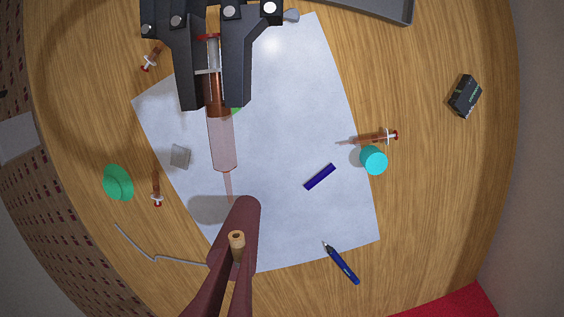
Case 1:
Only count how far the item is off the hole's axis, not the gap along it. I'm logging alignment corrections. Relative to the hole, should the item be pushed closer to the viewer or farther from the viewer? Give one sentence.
It should be pushed closer to the viewer.
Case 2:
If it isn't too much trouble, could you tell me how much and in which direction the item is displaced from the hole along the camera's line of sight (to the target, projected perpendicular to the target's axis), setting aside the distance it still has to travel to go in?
3 mm away from the camera
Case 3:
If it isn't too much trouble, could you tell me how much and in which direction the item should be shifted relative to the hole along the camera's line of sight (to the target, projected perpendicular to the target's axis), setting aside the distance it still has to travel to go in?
3 mm toward the camera
